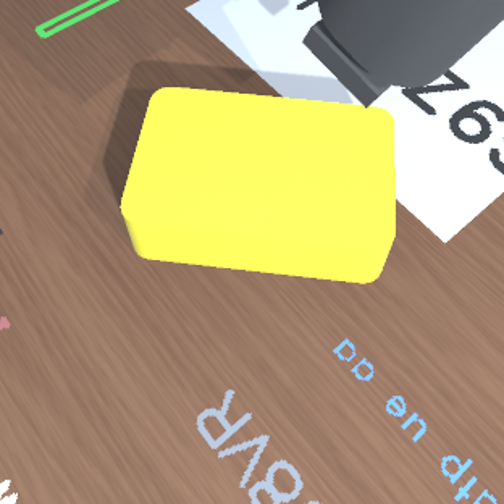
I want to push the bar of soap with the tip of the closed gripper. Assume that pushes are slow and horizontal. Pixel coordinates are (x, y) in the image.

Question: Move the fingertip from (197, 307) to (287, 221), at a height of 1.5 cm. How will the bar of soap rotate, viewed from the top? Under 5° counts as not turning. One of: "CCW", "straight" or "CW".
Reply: CCW
